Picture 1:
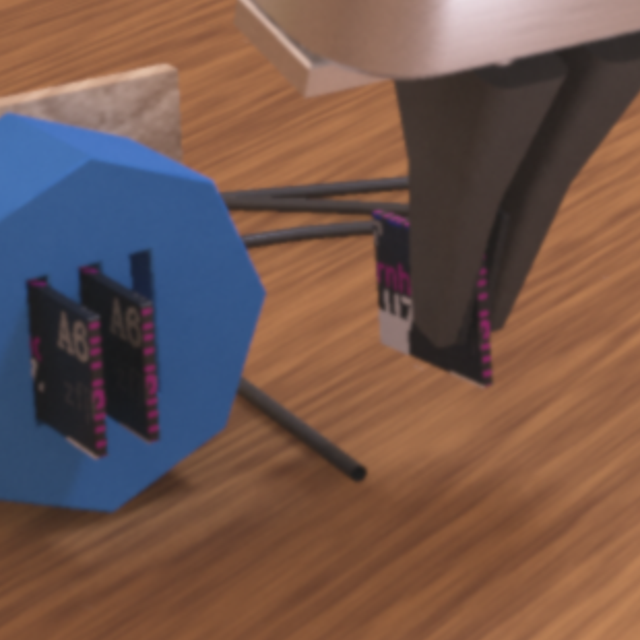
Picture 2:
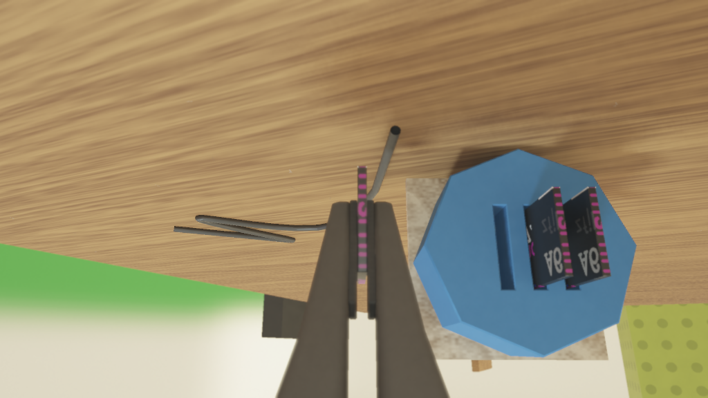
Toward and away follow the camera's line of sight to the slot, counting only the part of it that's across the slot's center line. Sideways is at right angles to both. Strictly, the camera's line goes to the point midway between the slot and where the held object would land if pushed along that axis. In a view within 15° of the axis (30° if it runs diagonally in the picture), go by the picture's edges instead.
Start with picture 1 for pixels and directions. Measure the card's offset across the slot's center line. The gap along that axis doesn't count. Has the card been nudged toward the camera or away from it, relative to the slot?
Away from it

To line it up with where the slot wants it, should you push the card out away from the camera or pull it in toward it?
Pull in

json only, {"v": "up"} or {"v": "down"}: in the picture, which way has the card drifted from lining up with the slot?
{"v": "up"}

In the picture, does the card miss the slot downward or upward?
It misses upward in the picture.

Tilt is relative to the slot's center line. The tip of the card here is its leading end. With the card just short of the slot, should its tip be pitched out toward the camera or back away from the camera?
Out toward the camera

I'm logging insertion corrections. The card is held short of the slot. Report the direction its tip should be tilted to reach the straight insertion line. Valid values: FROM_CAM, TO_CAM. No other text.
TO_CAM

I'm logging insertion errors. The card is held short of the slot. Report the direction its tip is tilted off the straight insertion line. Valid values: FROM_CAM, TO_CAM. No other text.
FROM_CAM

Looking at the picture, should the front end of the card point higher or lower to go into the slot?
higher
